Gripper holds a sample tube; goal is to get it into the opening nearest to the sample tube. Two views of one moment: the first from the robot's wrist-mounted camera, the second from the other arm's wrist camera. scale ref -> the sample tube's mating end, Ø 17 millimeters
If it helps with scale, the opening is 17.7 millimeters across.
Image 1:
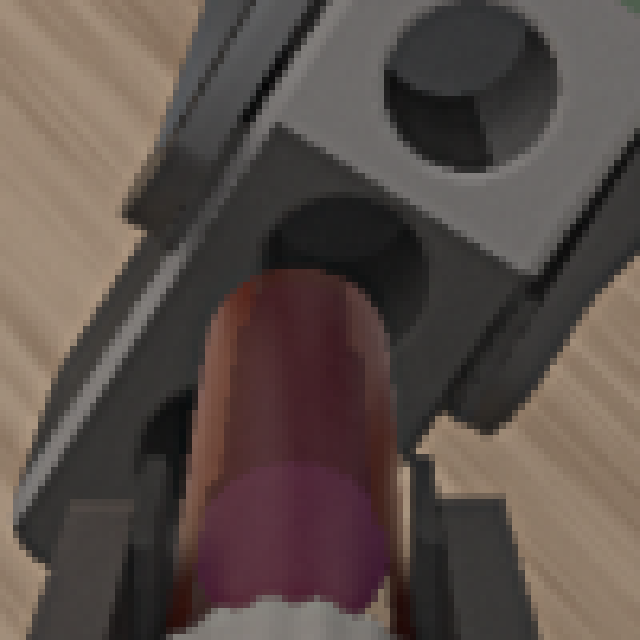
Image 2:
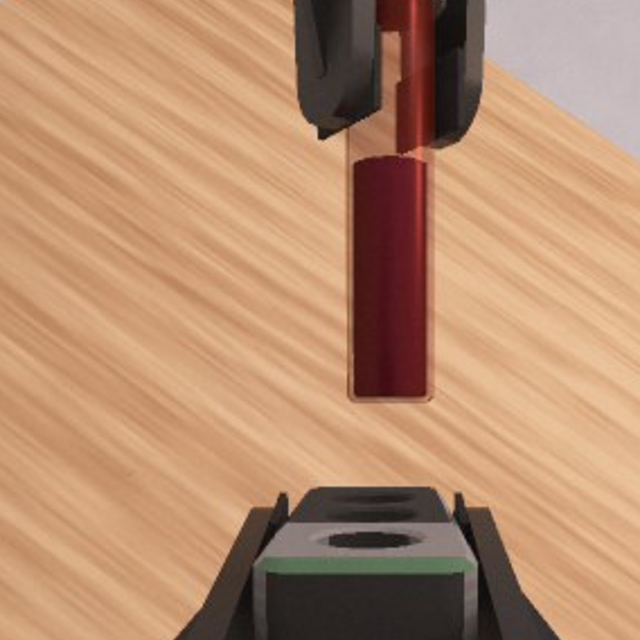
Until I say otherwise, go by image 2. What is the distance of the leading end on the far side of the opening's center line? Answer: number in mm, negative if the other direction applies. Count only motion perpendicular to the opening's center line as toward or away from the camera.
2.5

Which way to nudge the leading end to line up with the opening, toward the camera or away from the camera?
toward
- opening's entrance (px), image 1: (343, 281)
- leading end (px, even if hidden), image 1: (297, 351)
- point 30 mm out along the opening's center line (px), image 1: (347, 380)
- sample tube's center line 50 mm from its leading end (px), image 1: (291, 579)
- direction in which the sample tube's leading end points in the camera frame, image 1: [0.01, -0.26, 0.96]
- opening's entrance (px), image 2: (370, 513)
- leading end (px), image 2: (390, 401)
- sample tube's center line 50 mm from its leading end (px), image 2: (389, 142)
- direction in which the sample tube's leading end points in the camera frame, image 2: [0.00, 1.00, 0.04]
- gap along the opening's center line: 21.6 mm
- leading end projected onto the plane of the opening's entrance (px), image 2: (390, 511)
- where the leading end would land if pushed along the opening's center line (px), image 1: (298, 282)
